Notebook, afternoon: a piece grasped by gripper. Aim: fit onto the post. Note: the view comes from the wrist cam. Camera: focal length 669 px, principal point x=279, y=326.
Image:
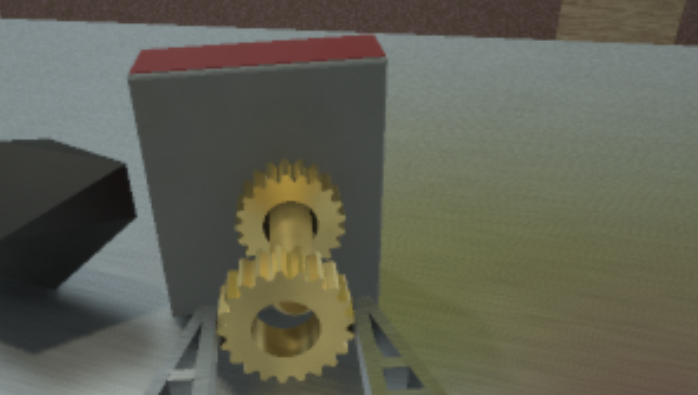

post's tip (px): x=295, y=299
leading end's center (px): x=284, y=302
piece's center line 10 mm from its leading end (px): x=285, y=325
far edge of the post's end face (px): x=296, y=313
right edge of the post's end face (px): x=312, y=298
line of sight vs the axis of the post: 34°
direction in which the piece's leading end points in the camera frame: [-0.02, -0.59, 0.81]
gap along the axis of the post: 0.2 mm
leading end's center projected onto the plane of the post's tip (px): x=284, y=301
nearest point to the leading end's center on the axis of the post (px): x=295, y=300
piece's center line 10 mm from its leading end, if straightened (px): x=285, y=326

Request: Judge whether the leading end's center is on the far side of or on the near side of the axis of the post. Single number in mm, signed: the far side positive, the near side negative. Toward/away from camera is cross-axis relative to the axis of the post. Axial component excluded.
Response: 0.4
